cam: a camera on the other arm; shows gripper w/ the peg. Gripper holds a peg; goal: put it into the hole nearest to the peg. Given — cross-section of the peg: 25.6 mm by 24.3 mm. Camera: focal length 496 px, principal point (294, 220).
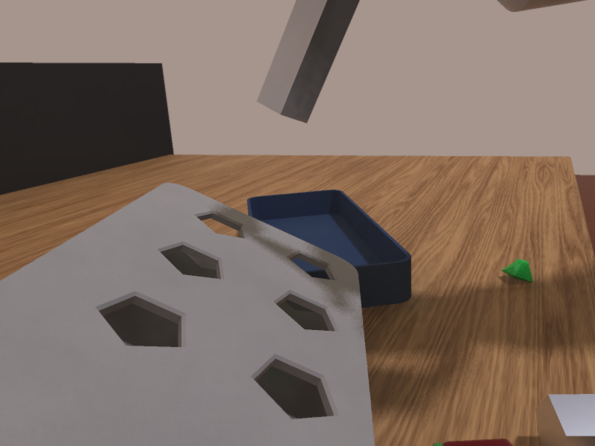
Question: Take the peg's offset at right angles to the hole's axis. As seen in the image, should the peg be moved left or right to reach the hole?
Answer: Left

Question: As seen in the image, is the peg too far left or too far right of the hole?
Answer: Too far right

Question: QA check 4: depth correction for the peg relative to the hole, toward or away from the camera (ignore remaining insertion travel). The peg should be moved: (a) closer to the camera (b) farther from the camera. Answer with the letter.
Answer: a

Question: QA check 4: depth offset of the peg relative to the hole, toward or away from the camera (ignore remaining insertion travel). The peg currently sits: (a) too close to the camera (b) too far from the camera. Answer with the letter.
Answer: b

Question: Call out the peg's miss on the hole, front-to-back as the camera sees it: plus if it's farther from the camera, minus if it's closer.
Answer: +7.4 mm
